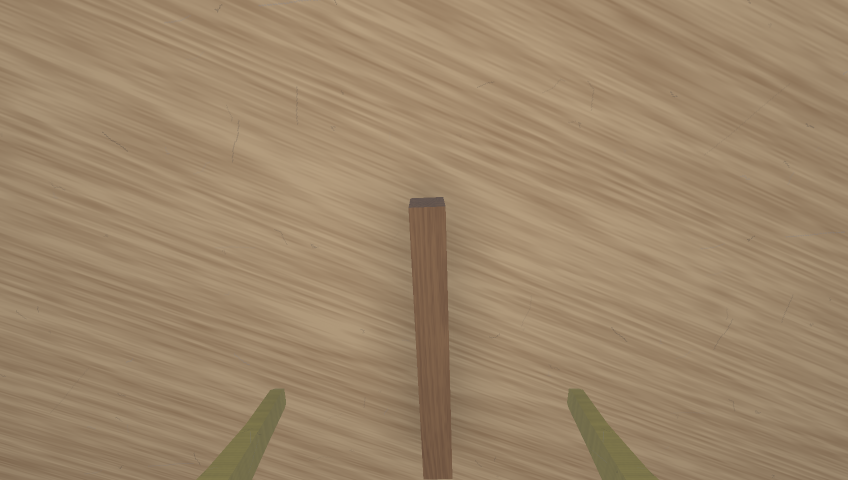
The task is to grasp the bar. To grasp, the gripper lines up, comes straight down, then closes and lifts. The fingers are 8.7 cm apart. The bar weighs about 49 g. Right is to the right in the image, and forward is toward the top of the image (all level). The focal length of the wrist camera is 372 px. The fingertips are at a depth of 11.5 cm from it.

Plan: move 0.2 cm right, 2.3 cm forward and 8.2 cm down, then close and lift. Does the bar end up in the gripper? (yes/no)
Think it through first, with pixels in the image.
Open fingertips: [344, 243] and [517, 243]
Their height above the table: 2.8 cm
Way in: clear.
Between the pads: nothing. They close 0.3 cm short of it.
Answer: no

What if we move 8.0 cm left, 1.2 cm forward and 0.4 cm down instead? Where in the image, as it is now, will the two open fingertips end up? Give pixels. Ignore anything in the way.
[28, 355] and [309, 354]

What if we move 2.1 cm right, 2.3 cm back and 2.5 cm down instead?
[367, 402] and [590, 401]

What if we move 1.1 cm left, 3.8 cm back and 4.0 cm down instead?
[301, 404] and [499, 404]

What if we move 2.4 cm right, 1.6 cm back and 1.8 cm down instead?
[372, 398] and [608, 398]

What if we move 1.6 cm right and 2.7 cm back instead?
[341, 465] and [606, 465]

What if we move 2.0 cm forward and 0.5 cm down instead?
[283, 329] and [569, 329]
